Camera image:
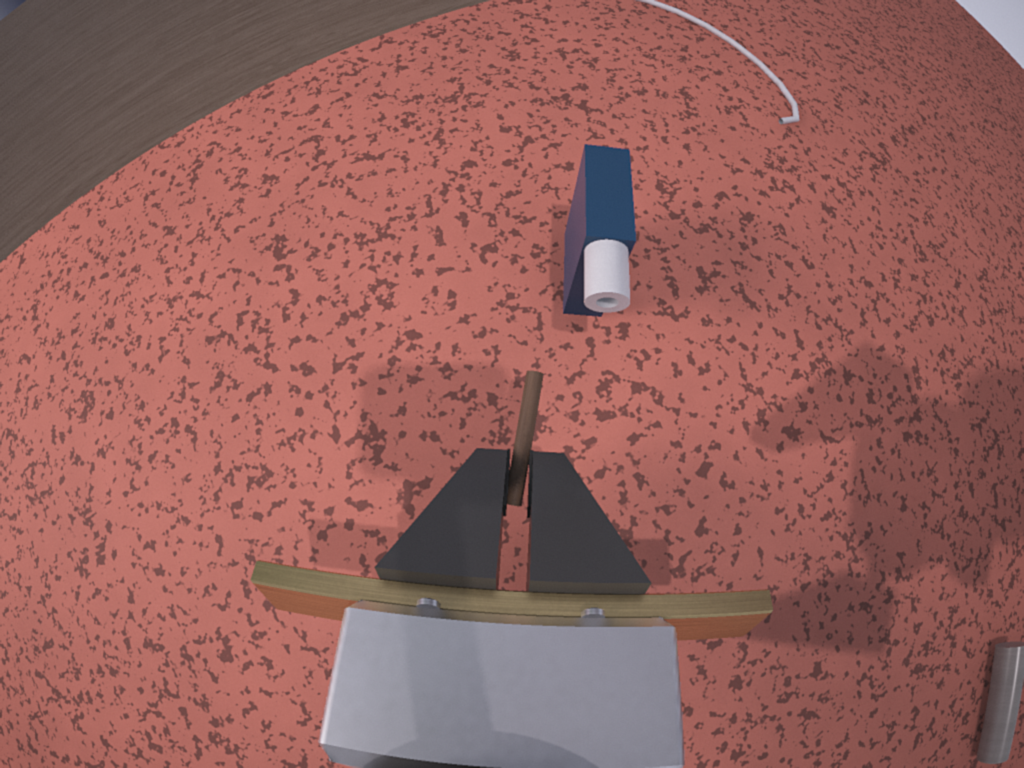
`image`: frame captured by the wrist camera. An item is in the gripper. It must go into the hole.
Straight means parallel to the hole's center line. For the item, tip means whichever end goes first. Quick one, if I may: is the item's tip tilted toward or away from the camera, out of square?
Toward
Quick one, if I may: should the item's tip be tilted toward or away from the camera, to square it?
Away
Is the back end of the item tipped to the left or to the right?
left
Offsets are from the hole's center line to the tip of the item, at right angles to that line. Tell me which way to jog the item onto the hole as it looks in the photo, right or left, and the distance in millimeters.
Right, 19.4 millimeters
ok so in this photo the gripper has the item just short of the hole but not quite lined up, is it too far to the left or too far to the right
too far to the left
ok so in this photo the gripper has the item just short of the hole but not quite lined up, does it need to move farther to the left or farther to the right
farther to the right
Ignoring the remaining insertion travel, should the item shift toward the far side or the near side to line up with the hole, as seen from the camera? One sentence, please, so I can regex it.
It should shift toward the near side.
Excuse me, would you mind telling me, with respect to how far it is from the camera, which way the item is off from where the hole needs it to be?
Too far from the camera
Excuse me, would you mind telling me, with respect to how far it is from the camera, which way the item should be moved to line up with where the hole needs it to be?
Nearer the camera
